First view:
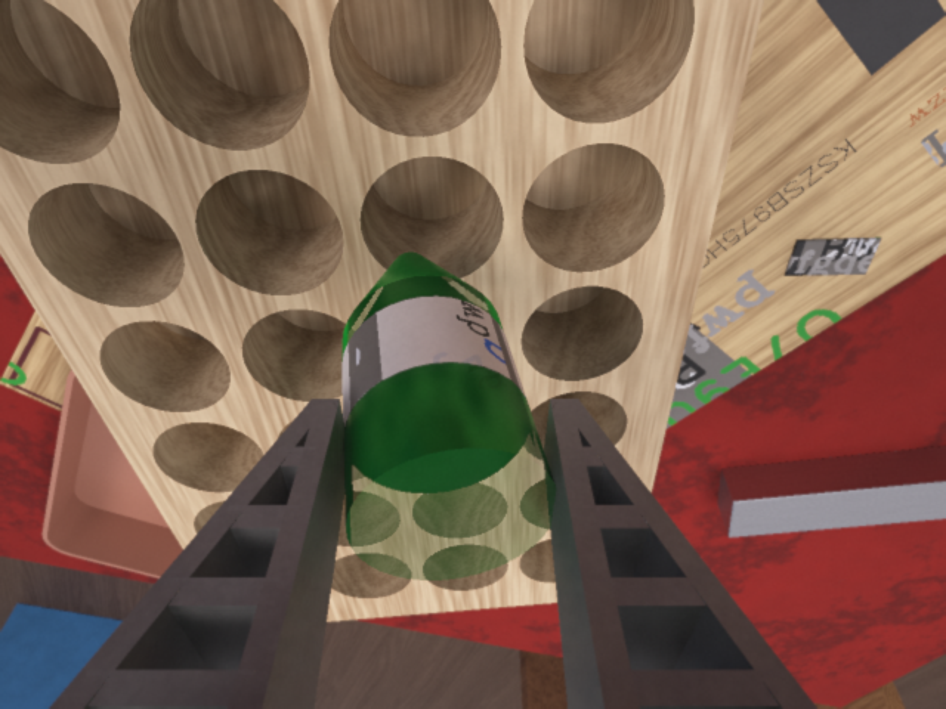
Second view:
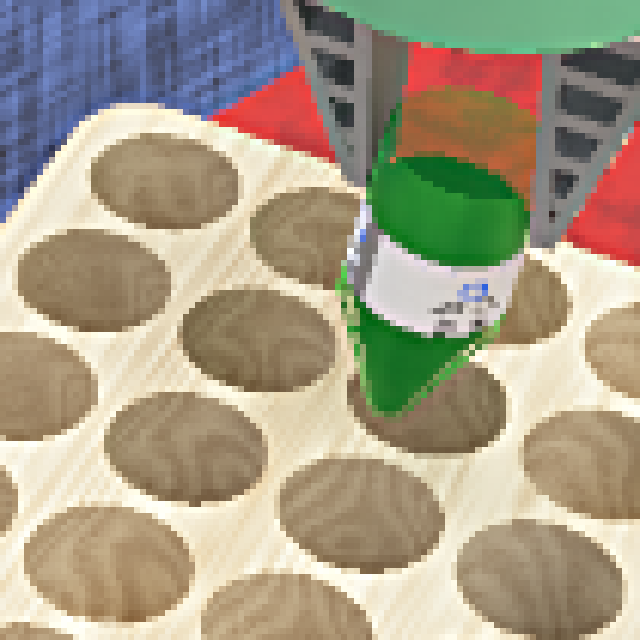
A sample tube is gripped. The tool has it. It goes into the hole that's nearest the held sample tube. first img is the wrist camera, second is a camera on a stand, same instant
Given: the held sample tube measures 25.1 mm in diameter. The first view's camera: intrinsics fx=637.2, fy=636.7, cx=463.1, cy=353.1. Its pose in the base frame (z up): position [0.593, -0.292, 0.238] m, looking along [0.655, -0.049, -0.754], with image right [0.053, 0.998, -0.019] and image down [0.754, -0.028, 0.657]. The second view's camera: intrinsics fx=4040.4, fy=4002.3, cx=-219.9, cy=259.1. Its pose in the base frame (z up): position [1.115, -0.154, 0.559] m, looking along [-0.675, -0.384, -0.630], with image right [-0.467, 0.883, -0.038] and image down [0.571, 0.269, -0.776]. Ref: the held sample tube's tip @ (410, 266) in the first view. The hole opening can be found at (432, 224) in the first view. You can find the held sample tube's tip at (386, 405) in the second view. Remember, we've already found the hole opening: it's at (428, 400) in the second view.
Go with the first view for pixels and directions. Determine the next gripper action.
Tilt the sample tube's tail end 6 degrees left, pivoting on its tip. Shift the sample tube 4 mm right and 7 mm toward the camera. Then push it straight in.
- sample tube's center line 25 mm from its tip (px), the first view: (425, 353)
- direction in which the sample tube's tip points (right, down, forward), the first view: [-0.16, -0.63, 0.76]
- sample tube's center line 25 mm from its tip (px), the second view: (423, 291)
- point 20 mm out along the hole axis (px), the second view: (446, 307)
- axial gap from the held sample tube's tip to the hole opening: 2 mm
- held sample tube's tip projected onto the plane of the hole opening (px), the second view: (384, 416)
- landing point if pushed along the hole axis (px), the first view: (410, 259)
